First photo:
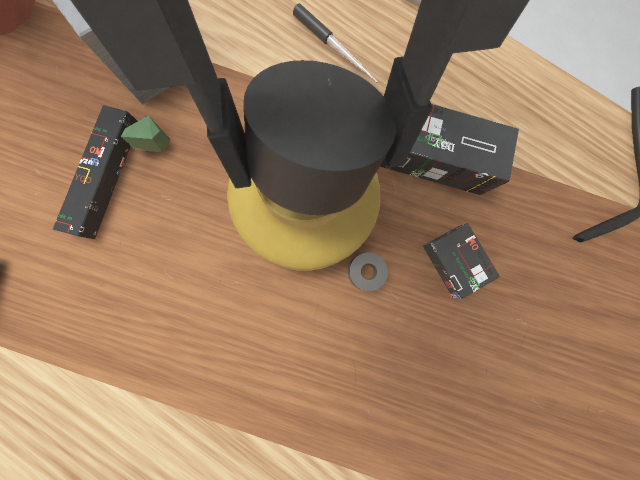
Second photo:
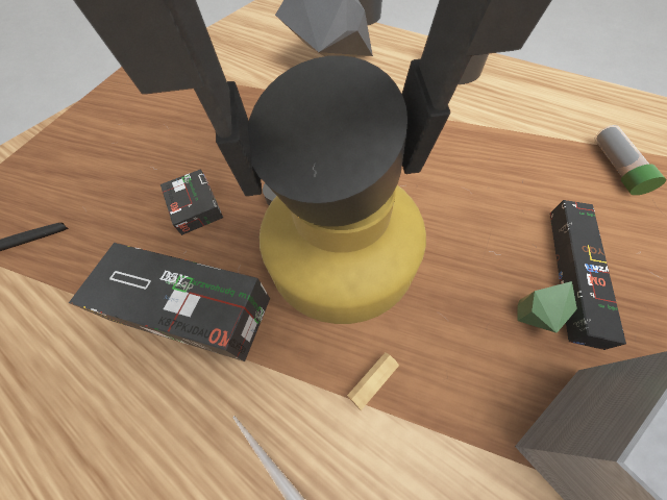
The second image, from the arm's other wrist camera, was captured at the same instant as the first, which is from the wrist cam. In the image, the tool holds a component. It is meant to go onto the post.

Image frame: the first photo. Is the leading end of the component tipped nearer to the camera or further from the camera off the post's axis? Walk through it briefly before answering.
Leading end at (310, 161)
20 mm back along its center line: (318, 127)
If it were straight, that would be at (311, 140)
The difference has a component of 15.4 px further from the camera
At about 2.43 px/mm, that's 15.4 / 2.43 = 6.3 mm
Its tail end leans asin(6.3 / 20) = 18° that way, so its leading end points nearer to the camera
So: nearer

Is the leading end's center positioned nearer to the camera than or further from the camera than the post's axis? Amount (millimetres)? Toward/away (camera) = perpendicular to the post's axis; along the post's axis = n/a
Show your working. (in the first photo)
The first photo: leading end at (310, 161), post at (305, 171)
The second photo: leading end at (335, 164), post at (341, 187)
Let g be the gap along the axis, d the offset away from the first photo's camera, and s the offset to the right in the first photo
s ≈ 2.3 mm
In the first photo it looks 4.4 mm out along the axis: 0.36 g + 0.93 d - 0.02 s = 4.4
In the second photo it looks 9.7 mm out along the axis: 0.67 g - 0.74 d + 0.01 s = 9.7
Solving: g = 13.8 mm, d = -0.6 mm
So: 0.6 mm nearer

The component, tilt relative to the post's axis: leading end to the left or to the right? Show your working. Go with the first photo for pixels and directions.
Leading end at (310, 161)
20 mm back along its center line: (318, 127)
If it were straight, that would be at (311, 140)
The difference has a component of 6.7 px to the right
At about 2.59 px/mm, that's 6.7 / 2.59 = 2.6 mm
Its tail end leans asin(2.6 / 20) = 7° that way, so its leading end points to the left
So: left
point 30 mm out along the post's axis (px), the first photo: (305, 143)
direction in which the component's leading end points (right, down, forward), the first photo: [-0.18, 0.44, 0.88]
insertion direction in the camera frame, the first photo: [-0.04, 0.14, 0.99]
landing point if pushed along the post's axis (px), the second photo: (336, 186)
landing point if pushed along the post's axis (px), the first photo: (309, 173)
